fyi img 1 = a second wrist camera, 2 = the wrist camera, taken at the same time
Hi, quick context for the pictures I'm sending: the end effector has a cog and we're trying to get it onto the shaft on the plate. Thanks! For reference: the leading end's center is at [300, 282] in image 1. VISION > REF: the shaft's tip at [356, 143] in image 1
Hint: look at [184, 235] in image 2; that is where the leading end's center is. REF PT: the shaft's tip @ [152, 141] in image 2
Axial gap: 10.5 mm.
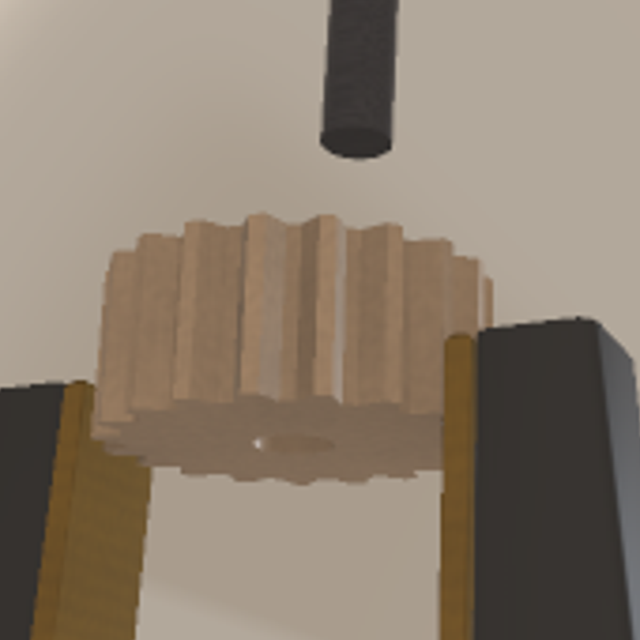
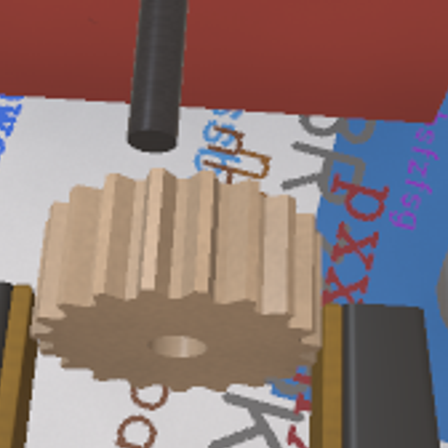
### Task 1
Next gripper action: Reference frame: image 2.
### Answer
Swing the cog's back end 4 degrees to the far side, pivoting on its leading end. Shift the cog 4.1 mm left. Then guide it straight on.

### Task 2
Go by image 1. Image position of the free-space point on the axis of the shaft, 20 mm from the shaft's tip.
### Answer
[342, 401]

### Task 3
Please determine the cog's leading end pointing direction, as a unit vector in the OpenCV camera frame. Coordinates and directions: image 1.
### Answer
[0.01, -0.92, 0.38]

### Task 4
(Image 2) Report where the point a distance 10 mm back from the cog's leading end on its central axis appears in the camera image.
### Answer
[178, 328]

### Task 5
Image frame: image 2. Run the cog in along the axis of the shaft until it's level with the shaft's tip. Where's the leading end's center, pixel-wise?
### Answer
[190, 143]

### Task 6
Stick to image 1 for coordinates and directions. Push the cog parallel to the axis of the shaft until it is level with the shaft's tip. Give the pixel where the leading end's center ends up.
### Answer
[309, 153]
